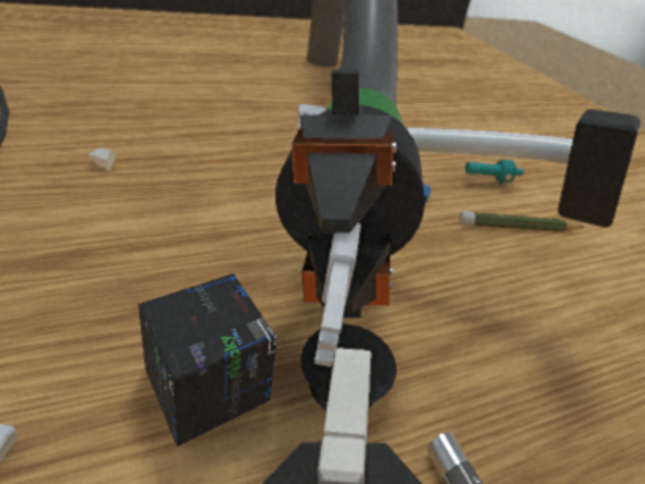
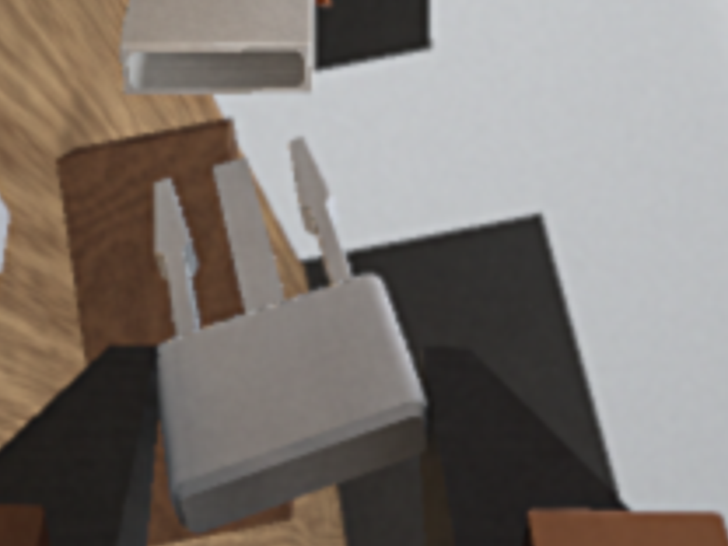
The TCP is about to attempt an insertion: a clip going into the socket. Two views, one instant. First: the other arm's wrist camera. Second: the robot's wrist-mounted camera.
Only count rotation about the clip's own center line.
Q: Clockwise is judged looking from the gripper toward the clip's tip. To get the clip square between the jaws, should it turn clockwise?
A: yes
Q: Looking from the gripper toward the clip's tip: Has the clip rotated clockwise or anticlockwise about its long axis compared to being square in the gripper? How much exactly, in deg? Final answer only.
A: 11° anticlockwise
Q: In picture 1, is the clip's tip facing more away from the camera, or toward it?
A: toward
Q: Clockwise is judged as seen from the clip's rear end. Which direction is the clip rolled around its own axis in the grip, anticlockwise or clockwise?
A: anticlockwise
